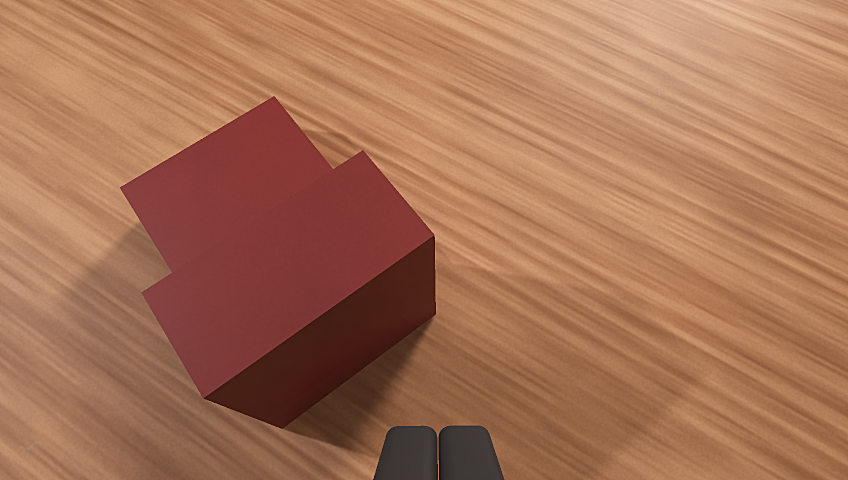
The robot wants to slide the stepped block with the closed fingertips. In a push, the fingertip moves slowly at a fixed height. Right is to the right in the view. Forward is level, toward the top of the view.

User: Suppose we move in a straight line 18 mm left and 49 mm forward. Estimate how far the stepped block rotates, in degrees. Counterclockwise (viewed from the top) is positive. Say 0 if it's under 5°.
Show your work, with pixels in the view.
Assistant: The push goes from (438, 469) to (356, 231).
In the view, it goes mostly up.
The center of mass is at (289, 266). Projected to the push's height, it's at (256, 217).
The push's line passes right of the center of mass.
Pushing up, right of the center of mass, turns it counterclockwise.
Answer: 17

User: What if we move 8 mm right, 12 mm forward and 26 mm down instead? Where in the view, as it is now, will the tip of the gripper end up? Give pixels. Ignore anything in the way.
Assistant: (471, 417)

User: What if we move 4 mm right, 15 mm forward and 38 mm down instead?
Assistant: (455, 409)

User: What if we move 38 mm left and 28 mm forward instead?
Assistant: (254, 327)

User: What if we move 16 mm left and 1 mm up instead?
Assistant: (355, 469)

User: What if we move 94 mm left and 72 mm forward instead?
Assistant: (48, 149)

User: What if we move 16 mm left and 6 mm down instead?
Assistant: (357, 470)
